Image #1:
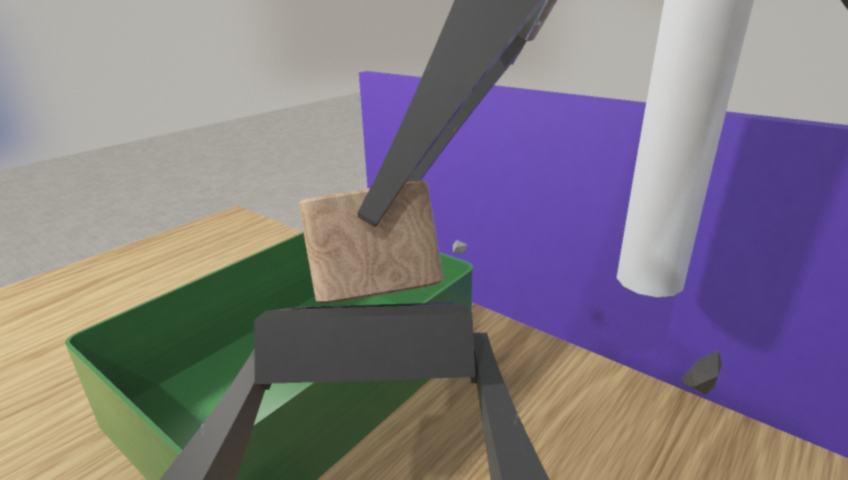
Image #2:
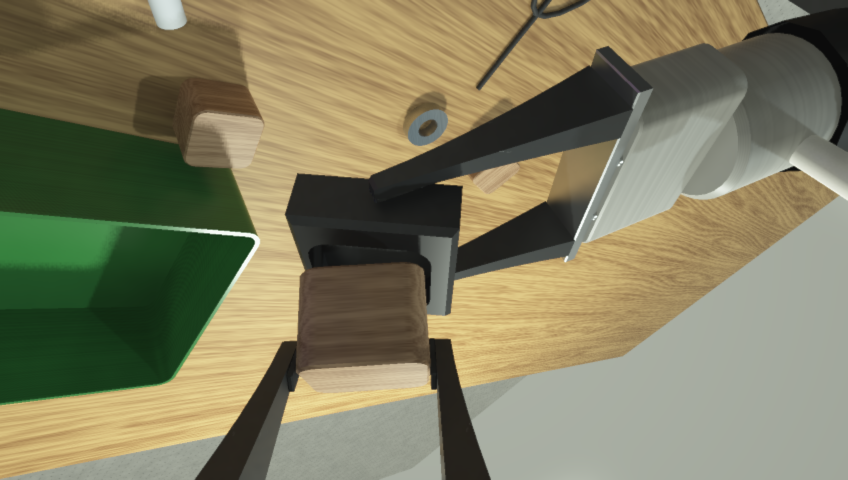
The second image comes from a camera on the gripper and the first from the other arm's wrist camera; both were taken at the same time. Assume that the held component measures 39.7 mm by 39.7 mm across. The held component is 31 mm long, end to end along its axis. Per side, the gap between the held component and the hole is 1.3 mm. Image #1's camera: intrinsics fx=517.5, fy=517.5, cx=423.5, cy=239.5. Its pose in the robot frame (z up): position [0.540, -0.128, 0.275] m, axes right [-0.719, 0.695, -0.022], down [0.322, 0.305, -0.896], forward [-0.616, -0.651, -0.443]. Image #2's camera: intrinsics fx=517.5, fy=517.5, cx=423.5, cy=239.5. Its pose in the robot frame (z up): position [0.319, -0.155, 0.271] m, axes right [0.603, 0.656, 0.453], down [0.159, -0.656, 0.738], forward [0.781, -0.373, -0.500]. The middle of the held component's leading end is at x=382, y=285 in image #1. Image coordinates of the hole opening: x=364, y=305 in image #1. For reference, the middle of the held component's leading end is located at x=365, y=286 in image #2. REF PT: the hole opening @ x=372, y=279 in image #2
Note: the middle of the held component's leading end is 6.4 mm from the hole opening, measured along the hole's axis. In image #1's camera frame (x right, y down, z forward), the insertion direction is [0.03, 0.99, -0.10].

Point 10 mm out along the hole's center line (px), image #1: x=363, y=275
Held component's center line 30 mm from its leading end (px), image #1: x=367, y=196
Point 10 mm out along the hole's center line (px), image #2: x=368, y=304
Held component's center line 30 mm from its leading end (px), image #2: x=367, y=374
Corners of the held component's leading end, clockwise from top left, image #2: x=298, y=268, x=420, y=260, x=420, y=301, x=320, y=307
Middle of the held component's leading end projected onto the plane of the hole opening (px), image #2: x=368, y=270
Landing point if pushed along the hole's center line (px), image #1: x=383, y=305
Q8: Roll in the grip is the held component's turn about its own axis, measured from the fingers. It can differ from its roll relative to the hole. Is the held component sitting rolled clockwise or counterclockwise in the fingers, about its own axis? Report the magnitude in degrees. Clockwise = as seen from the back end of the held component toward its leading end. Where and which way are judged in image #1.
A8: 0°
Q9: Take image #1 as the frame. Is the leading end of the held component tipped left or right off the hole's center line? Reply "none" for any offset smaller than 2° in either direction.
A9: Right
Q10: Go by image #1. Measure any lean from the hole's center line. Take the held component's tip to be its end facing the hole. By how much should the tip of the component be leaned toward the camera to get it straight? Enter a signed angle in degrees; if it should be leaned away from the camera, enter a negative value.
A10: 8°
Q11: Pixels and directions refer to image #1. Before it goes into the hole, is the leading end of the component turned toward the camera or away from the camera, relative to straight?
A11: away
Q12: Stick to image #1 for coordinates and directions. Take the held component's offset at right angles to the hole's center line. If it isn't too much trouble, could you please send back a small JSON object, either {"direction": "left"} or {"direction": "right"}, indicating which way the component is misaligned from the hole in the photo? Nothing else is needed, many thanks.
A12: {"direction": "right"}
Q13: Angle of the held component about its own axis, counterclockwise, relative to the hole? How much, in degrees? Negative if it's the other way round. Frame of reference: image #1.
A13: 0
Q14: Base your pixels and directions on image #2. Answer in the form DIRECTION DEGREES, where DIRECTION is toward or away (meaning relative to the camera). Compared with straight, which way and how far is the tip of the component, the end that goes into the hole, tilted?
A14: toward 6
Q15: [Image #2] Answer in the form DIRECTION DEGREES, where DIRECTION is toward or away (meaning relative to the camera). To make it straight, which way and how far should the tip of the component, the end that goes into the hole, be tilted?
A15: away 6
